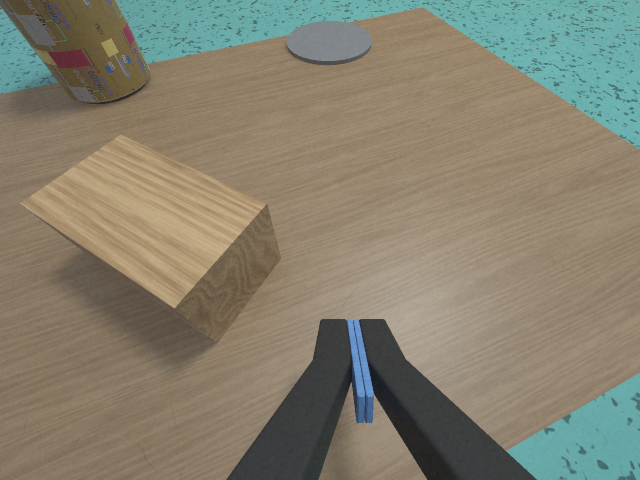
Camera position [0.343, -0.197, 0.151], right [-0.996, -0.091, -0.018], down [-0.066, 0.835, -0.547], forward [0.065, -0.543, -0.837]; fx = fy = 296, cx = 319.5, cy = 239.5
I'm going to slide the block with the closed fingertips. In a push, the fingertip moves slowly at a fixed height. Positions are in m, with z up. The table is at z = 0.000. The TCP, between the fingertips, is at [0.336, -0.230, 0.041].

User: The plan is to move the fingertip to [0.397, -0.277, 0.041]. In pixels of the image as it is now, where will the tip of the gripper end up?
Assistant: [223, 218]

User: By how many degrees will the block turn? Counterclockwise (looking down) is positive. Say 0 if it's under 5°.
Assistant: 11
